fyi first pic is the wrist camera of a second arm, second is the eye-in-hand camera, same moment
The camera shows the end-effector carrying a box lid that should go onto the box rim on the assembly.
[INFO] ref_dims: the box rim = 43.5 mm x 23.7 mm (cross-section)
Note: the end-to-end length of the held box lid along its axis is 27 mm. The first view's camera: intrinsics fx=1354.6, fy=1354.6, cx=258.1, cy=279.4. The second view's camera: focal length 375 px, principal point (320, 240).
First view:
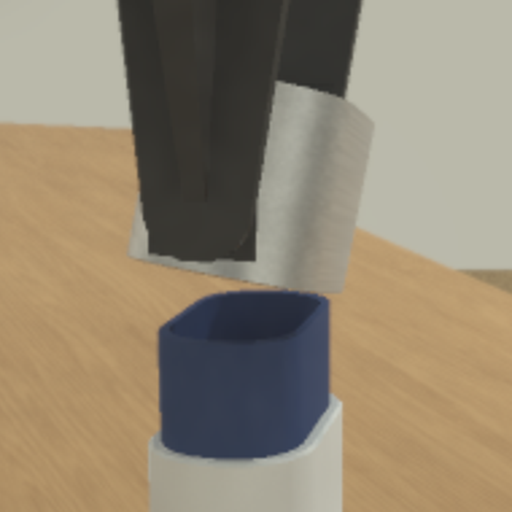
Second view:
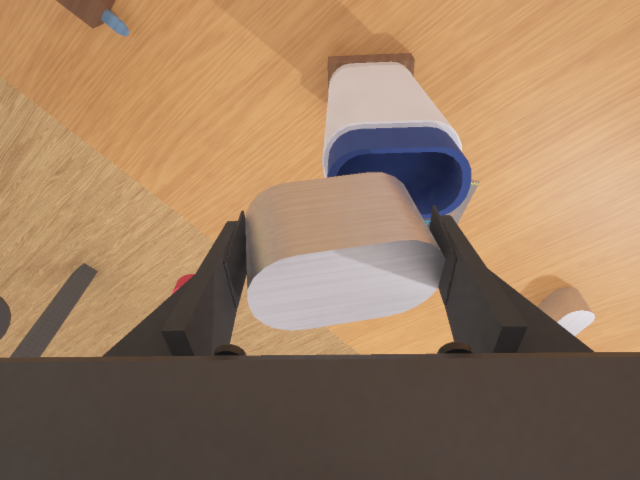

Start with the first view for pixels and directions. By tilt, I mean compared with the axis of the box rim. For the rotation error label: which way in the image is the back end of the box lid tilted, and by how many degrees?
Right, 11.7°
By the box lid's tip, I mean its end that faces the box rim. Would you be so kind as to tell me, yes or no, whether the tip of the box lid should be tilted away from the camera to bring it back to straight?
Yes
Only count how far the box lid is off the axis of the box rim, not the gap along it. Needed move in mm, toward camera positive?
-21.5 mm
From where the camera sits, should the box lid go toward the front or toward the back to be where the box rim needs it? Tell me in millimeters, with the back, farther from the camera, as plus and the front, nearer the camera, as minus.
+21.5 mm
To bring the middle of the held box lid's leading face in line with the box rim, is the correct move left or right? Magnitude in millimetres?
right, 1.0 mm
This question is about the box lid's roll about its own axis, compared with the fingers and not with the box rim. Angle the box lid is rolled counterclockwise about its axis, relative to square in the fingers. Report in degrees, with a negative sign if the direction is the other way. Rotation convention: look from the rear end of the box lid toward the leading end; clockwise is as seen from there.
-0.8
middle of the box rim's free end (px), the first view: (247, 314)
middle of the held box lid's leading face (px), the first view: (240, 276)
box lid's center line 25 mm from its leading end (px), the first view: (271, 113)
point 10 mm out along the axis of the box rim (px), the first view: (246, 256)
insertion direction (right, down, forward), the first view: [0.02, 0.98, 0.19]
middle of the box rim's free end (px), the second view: (397, 185)
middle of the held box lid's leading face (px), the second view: (328, 217)
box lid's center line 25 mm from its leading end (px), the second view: (346, 282)
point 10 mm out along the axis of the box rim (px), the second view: (402, 201)
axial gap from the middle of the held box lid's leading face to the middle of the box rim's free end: 10.7 mm
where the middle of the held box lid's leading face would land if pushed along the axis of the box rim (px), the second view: (329, 199)
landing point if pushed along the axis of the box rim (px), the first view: (241, 344)
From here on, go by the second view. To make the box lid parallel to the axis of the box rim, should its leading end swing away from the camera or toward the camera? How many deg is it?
away, 10.6 deg
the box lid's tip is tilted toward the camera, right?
yes
